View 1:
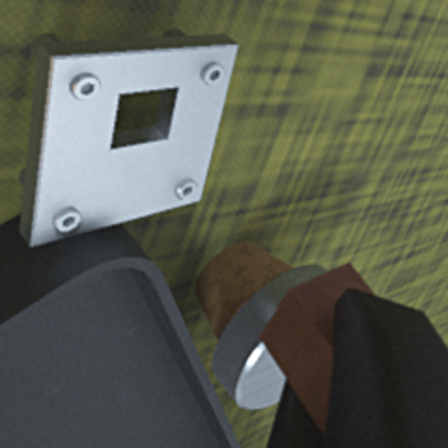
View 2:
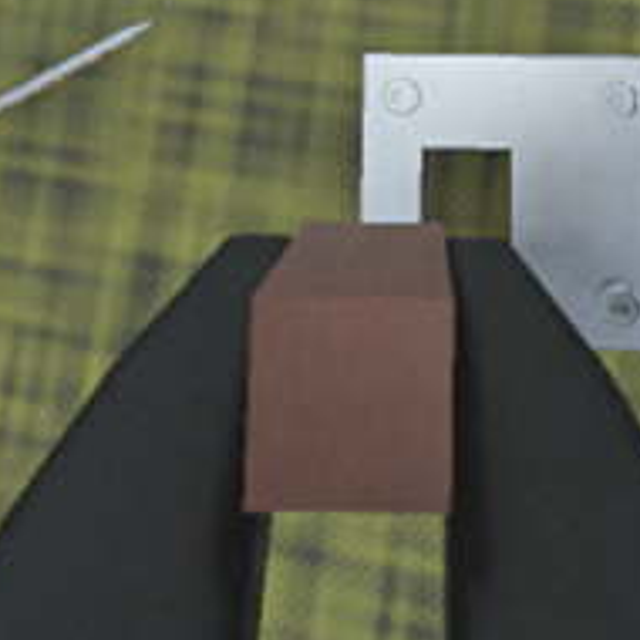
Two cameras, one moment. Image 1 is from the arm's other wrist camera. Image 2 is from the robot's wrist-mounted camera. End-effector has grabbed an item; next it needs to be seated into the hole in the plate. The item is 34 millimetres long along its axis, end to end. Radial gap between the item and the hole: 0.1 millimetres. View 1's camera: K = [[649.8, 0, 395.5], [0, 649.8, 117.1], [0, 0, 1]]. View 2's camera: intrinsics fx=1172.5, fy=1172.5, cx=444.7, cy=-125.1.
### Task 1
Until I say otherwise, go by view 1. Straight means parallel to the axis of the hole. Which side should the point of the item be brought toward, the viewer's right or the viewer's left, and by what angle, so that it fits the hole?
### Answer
The viewer's left, 8°

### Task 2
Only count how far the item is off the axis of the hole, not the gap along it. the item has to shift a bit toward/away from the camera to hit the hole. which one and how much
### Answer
away, 2.0 mm

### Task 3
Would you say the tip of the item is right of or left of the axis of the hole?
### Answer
Left

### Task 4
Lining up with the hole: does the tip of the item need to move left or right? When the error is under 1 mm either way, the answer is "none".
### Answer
Right

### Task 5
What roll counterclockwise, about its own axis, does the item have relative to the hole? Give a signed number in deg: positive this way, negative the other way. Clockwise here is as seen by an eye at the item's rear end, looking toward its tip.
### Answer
0

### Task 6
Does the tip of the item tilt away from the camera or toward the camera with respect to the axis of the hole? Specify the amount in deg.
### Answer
Toward, 8 degrees
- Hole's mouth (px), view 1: [145, 117]
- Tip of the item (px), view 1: [304, 298]
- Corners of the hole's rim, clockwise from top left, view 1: [118, 93], [179, 86], [168, 139], [109, 150]
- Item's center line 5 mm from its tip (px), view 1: [324, 326]
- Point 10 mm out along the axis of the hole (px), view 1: [173, 146]
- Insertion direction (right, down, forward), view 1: [-0.71, -0.51, 0.49]
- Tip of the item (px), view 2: [372, 292]
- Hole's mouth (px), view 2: [465, 195]
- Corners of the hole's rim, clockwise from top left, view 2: [420, 145], [512, 148], [512, 245], [418, 241]
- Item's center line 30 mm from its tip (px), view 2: [353, 386]
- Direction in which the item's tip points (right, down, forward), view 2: [-0.02, 0.16, 0.99]
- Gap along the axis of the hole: 50.5 mm
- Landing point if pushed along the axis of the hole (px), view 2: [466, 219]
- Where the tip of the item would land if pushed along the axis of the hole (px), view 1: [129, 120]
